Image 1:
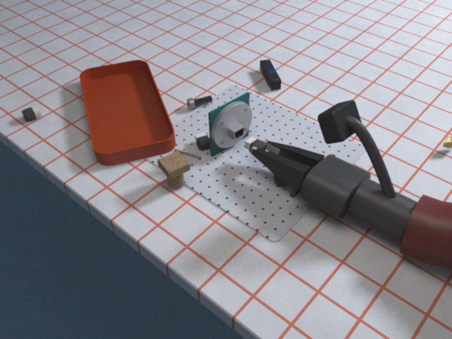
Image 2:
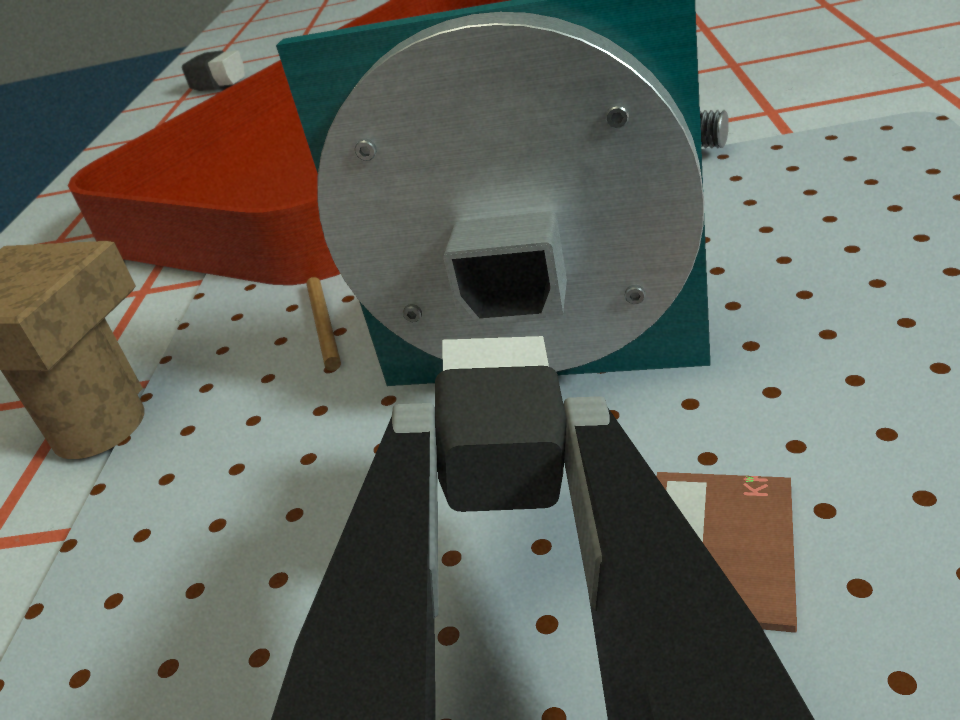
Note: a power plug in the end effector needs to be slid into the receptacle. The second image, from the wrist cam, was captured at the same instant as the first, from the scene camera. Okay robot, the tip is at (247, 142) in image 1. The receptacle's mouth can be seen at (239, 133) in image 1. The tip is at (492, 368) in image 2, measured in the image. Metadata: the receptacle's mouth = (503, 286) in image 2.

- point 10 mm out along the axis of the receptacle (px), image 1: (243, 136)
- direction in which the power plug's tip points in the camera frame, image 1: [-0.78, -0.43, 0.45]
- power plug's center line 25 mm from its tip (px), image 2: (502, 468)
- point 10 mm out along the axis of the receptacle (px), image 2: (497, 315)
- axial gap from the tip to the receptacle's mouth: 19.4 mm
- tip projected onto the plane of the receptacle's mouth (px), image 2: (505, 306)
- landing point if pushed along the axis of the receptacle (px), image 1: (239, 136)

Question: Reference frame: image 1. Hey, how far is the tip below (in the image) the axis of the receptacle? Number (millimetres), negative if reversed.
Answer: 3.3

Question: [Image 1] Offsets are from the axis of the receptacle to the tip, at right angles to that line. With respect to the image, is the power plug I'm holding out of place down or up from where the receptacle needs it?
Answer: down

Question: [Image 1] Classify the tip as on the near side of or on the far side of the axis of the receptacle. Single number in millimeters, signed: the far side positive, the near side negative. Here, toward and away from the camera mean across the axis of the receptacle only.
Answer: 3.4

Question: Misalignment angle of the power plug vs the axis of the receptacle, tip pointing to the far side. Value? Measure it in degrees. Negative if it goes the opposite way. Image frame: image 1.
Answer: -7

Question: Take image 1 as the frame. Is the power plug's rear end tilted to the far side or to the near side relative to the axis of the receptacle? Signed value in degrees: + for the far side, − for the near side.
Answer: 7

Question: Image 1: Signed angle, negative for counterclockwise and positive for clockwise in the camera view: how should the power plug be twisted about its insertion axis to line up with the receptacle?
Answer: -10°

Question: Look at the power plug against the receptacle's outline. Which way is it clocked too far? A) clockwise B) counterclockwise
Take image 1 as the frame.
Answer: A

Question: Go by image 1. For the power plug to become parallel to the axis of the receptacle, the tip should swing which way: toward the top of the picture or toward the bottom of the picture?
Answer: up

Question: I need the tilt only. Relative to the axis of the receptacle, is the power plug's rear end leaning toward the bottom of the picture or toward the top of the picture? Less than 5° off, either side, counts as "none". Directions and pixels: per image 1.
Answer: up
